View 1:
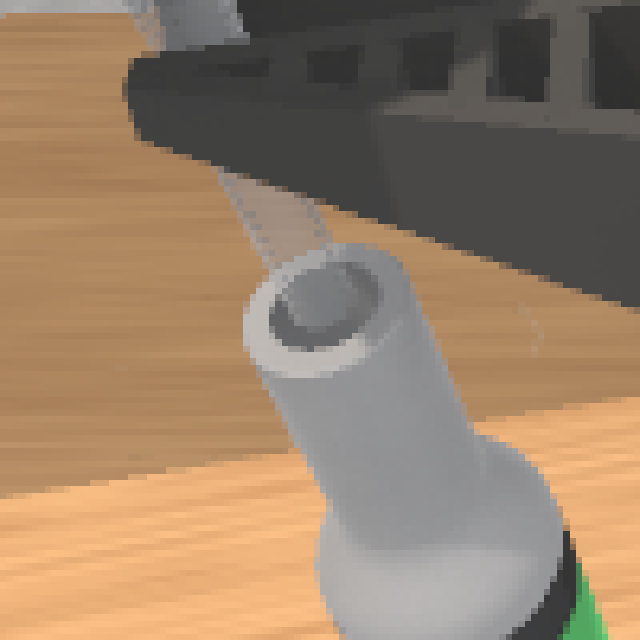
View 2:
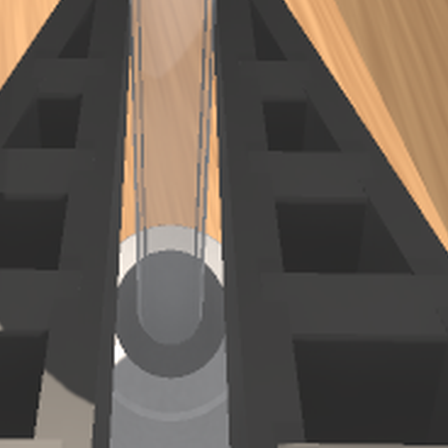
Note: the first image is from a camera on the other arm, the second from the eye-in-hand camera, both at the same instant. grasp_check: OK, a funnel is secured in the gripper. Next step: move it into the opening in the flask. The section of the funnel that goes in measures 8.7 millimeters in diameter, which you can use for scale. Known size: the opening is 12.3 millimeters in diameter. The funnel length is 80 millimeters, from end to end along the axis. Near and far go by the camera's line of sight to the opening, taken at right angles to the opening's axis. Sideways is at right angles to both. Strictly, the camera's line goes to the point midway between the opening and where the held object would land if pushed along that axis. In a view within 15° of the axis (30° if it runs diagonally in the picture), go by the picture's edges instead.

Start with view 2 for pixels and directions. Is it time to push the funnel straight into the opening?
Yes. It's lined up and straight, so push it straight in.
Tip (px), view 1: [323, 305]
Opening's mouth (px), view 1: [324, 305]
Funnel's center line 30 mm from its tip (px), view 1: [225, 97]
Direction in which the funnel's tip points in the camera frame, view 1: [0.19, 0.72, 0.66]
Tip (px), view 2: [170, 307]
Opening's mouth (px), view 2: [170, 309]
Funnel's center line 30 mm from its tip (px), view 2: [172, 69]
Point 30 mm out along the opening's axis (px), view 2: [171, 70]
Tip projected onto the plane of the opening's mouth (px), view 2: [170, 308]
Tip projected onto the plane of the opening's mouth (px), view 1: [324, 306]

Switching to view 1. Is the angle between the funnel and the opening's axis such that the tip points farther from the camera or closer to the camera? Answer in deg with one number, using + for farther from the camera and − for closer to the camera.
0
